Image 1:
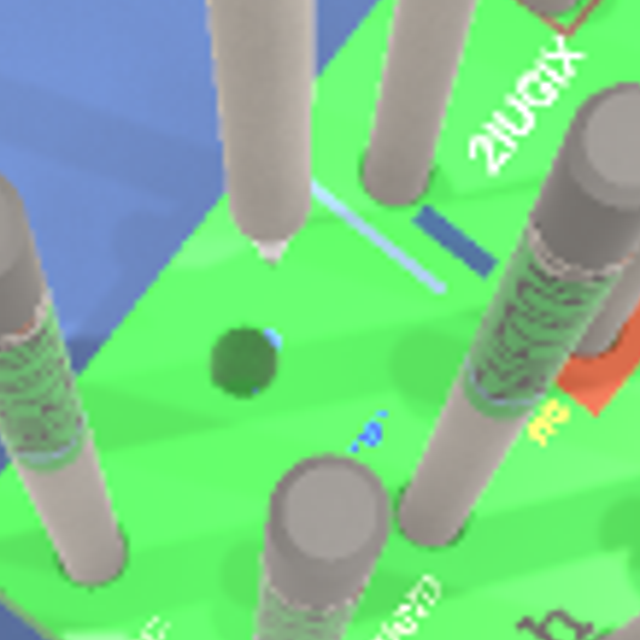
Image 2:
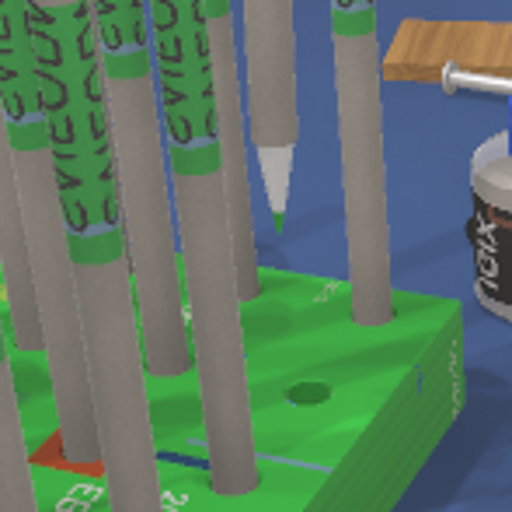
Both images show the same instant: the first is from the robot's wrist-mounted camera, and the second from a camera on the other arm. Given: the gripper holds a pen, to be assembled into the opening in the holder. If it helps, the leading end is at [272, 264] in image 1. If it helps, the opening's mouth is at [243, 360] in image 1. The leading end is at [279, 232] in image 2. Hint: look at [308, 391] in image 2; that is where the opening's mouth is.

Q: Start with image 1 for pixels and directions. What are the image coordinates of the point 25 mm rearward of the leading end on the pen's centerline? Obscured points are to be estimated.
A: [268, 172]
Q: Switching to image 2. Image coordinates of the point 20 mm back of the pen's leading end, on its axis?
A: [273, 124]
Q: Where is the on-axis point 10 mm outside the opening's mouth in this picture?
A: [304, 344]
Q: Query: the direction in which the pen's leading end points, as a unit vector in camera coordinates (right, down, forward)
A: [-0.01, 0.85, 0.53]
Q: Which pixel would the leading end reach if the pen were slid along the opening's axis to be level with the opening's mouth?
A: [294, 394]
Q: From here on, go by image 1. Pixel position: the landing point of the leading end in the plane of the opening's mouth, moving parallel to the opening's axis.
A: [266, 357]
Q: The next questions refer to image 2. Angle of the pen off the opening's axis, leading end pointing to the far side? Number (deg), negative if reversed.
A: -0.5
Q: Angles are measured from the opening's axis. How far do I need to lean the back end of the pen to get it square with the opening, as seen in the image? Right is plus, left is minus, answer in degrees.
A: -2.3°
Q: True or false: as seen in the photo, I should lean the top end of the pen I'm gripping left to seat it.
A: True
